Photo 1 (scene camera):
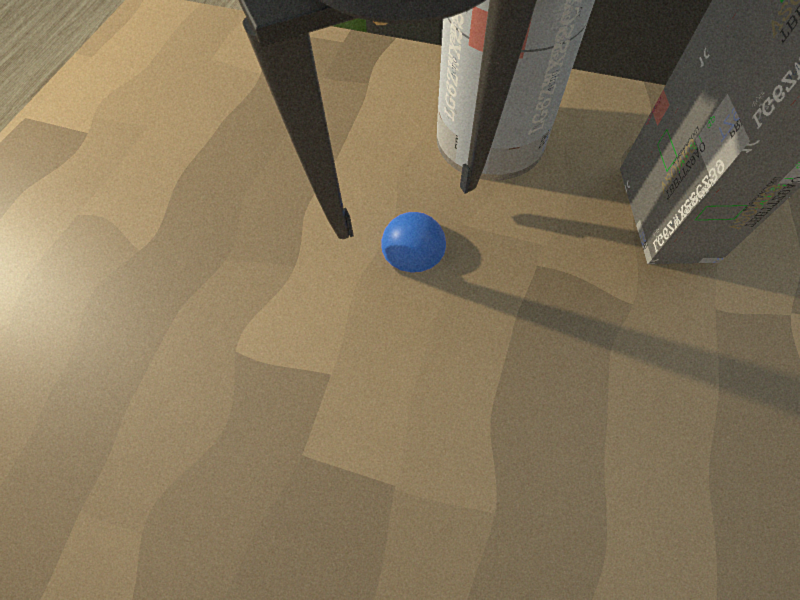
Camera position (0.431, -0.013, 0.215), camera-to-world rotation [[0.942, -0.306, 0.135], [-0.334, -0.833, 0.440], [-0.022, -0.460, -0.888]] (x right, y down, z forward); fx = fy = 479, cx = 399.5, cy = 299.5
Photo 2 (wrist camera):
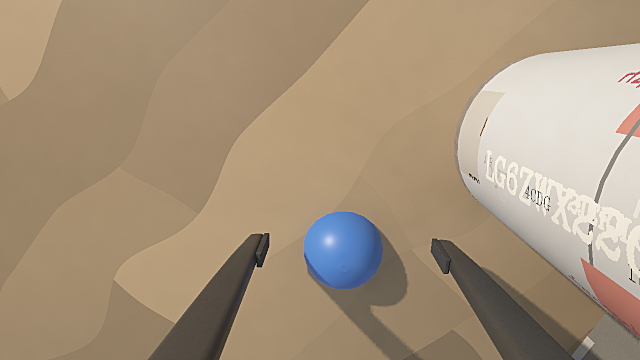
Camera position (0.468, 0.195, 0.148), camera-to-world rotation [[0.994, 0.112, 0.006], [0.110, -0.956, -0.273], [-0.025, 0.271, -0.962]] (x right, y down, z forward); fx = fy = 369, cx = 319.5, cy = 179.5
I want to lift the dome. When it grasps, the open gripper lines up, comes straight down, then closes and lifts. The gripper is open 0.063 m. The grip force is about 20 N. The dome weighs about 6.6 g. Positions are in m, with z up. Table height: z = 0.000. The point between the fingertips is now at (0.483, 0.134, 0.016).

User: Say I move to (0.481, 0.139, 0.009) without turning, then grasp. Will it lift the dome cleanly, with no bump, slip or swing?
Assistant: No

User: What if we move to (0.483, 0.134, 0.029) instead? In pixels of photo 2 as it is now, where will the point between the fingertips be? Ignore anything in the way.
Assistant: (351, 258)

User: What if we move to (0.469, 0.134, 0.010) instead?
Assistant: (315, 232)
